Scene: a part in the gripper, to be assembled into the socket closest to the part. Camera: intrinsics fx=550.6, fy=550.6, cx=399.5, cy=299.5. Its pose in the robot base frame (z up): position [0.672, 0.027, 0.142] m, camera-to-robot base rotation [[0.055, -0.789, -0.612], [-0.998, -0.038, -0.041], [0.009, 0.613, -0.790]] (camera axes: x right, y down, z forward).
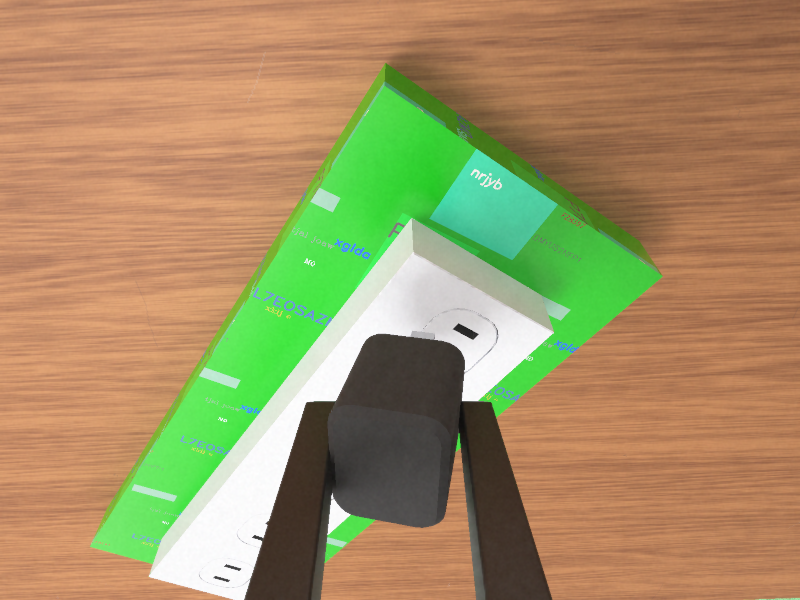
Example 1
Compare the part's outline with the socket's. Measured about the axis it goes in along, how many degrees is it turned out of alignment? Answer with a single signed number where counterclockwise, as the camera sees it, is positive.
+34 degrees
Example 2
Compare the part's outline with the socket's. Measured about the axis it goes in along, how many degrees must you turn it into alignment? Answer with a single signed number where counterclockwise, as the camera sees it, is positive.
-34 degrees
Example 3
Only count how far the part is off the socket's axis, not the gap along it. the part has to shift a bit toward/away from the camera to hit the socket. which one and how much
away, 7.2 mm
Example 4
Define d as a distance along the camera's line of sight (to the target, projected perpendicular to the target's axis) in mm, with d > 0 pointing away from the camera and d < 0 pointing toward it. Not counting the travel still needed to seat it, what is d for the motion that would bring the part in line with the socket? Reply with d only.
7.2
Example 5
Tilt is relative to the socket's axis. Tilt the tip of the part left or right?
Left
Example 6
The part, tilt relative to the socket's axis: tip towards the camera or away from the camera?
Away
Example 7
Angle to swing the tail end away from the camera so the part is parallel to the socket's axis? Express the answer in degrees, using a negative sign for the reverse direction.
10
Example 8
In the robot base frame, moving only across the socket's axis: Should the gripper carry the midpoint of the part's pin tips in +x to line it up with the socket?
No
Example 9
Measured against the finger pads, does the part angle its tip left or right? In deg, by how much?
12° right
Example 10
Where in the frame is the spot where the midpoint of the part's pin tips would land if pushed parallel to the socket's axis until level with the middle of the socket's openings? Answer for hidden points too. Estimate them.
[421, 329]
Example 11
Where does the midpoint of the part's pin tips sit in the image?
[423, 352]
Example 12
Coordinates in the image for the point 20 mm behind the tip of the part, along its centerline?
[409, 398]
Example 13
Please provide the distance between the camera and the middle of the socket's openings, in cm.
16.6 cm
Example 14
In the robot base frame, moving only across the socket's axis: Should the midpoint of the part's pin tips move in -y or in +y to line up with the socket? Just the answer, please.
-y
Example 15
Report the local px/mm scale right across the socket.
3.4
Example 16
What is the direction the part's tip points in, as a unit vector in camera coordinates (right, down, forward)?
[0.20, -0.48, 0.86]
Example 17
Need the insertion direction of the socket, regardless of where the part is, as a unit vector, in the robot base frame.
[0.00, 0.00, -1.00]
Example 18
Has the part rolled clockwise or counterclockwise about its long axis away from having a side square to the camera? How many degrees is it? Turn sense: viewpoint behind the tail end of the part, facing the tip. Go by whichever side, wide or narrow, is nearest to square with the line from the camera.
12° counterclockwise
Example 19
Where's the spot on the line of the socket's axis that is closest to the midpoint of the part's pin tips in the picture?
[455, 368]
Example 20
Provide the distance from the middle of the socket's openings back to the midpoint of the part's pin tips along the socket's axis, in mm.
9.9
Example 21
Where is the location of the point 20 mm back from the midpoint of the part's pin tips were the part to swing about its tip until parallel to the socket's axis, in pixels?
[426, 408]
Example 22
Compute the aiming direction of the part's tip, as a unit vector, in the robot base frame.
[-0.14, -0.22, -0.97]
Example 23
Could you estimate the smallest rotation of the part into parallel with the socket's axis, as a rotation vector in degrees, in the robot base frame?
[13, -8, 0]
